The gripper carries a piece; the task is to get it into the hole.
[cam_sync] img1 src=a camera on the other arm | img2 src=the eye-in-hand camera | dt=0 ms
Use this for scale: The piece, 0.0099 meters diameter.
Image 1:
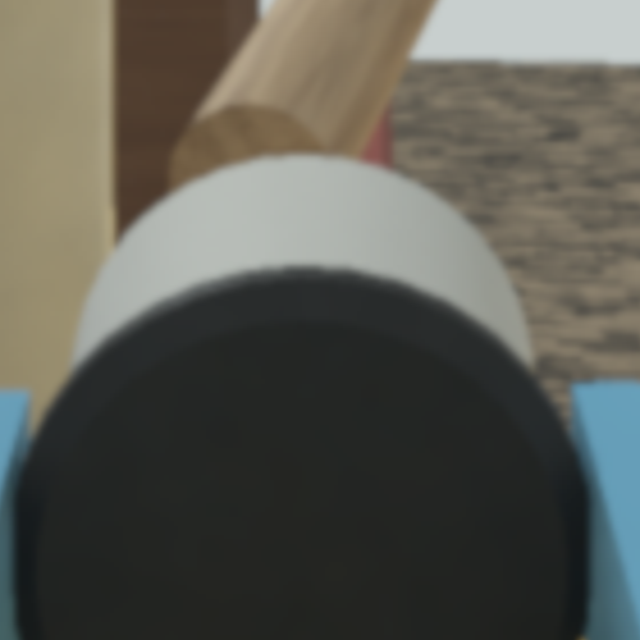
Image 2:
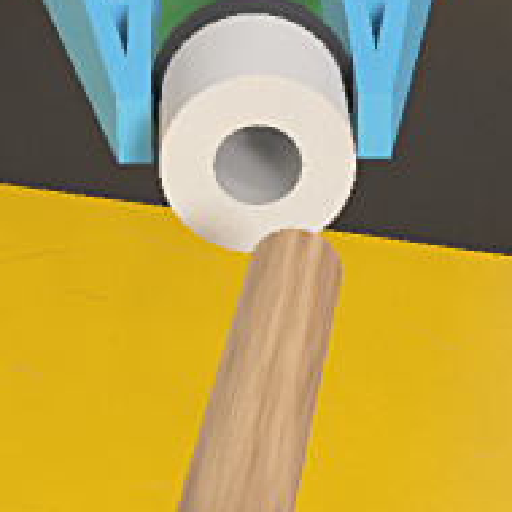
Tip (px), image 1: (251, 185)
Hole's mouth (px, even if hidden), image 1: (302, 376)
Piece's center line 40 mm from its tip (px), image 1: (355, 6)
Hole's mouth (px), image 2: (257, 165)
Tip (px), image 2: (295, 270)
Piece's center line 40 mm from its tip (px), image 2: (242, 481)
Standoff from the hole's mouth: 28.2 mm
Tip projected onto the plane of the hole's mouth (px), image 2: (283, 157)
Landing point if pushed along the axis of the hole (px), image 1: (243, 358)

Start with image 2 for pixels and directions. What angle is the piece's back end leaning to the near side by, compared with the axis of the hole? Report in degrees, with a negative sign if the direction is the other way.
1

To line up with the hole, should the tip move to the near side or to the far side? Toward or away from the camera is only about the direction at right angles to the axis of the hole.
Far side

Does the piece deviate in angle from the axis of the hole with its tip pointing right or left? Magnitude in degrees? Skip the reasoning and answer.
Right, 9°

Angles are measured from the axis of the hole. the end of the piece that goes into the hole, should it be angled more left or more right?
left

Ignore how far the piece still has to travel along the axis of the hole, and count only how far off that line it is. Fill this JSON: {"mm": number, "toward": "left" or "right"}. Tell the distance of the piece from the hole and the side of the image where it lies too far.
{"mm": 3.0, "toward": "right"}

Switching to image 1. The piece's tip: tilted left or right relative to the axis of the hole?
Left

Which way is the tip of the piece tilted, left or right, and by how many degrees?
Left, 10 degrees
